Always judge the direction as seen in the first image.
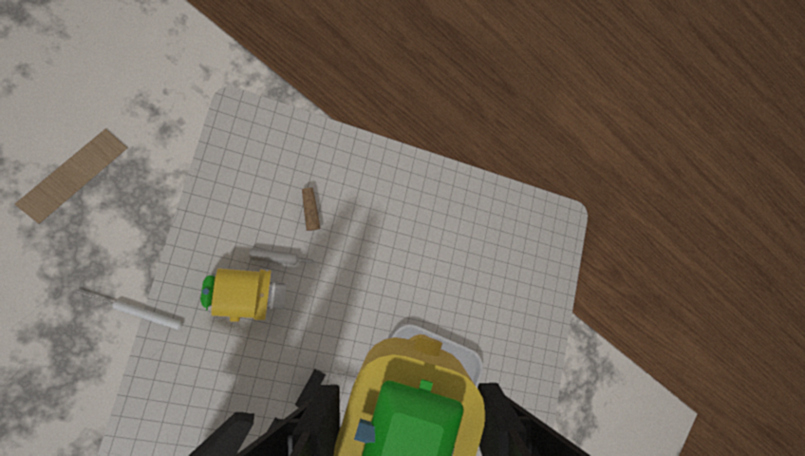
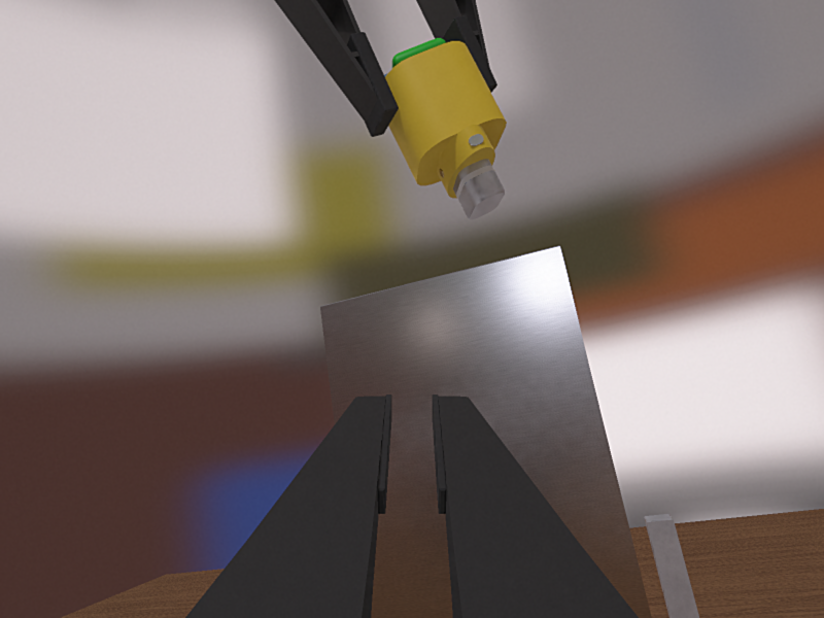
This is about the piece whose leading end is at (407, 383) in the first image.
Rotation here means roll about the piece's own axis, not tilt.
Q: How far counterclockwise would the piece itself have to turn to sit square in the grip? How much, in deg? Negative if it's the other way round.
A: 17
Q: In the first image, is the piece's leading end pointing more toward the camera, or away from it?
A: Away
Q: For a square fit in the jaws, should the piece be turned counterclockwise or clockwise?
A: Counterclockwise
